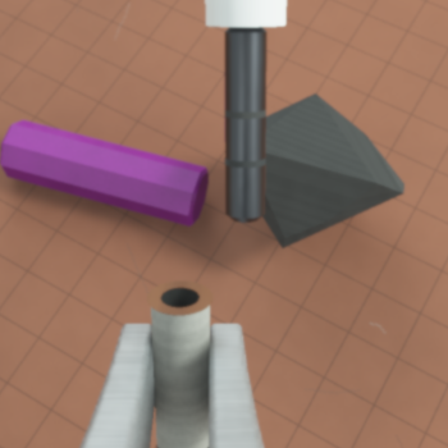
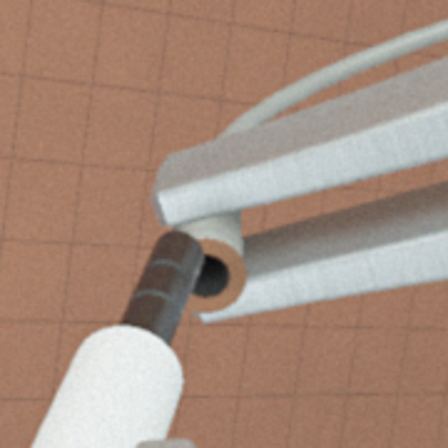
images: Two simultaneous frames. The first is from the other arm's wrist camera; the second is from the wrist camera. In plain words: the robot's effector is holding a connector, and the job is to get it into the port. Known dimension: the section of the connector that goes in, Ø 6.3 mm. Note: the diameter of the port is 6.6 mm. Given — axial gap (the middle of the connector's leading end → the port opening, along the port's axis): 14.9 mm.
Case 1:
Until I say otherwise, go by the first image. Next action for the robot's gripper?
Swing the connector's tail end 10° toward the camera, pivoting on its tip. Shift the connector 10.7 mm left. Then guide it straight in.
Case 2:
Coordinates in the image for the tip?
[245, 218]
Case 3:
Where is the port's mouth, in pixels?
[180, 297]
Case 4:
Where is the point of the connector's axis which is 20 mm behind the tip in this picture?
[245, 92]
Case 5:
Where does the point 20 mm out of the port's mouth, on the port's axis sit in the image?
[177, 188]
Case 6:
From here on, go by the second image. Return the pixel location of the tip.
[179, 250]
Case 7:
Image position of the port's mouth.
[205, 276]
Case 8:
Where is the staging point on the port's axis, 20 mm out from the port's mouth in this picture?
[204, 343]
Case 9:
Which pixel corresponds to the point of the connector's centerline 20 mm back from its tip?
[147, 329]
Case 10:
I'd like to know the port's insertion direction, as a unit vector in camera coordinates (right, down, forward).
[0.05, -0.40, 0.92]
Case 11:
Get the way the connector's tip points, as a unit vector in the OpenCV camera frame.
[0.20, -0.45, 0.87]
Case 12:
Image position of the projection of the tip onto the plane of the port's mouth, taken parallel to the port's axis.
[183, 205]
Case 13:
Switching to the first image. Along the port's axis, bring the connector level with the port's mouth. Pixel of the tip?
[243, 298]
